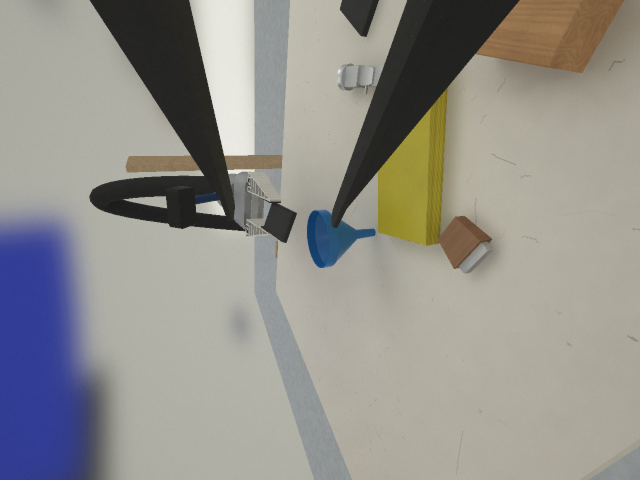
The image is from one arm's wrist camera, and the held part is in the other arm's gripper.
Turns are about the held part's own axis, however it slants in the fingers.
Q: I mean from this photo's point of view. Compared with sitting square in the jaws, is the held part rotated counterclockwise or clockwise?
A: Clockwise
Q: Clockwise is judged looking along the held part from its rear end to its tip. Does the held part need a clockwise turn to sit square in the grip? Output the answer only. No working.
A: Yes
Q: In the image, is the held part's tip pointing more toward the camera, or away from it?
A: Toward
